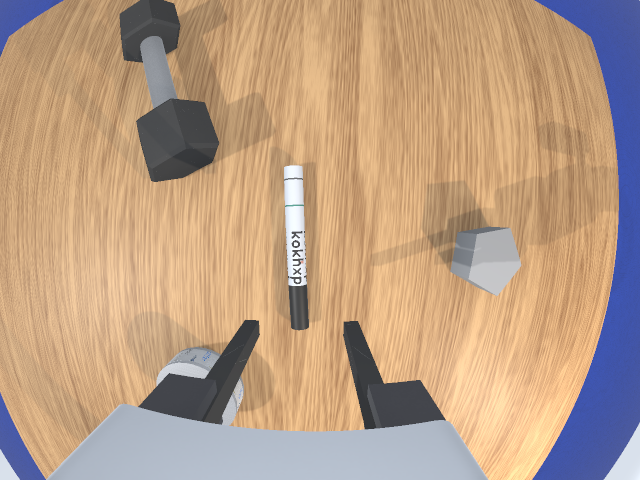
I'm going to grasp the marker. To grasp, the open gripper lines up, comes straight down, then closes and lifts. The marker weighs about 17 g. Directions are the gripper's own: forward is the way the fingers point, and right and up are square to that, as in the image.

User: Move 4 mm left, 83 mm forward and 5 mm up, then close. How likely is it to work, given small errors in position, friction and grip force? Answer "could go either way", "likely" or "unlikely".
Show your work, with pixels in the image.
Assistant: Open fingertips: [273, 286] and [330, 287]
Their height above the table: 6 mm
Way in: clear.
The fingers overlap it by 10 mm from their tips.
Width at the pads: 16 mm
Once gripped, the pads press on it head-on.
Weight: about 17 g
Center of mass: [296, 249], 31 mm horizontally from the middle of where it's gripped
The pads can hold that.
Answer: likely

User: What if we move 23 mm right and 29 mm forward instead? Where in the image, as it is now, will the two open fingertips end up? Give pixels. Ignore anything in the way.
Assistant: [300, 312] and [372, 311]

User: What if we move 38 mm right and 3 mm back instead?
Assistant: [322, 330] and [405, 327]

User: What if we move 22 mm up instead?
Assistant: [257, 291] and [344, 292]

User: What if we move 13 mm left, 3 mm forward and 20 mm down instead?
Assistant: [242, 353] and [320, 356]
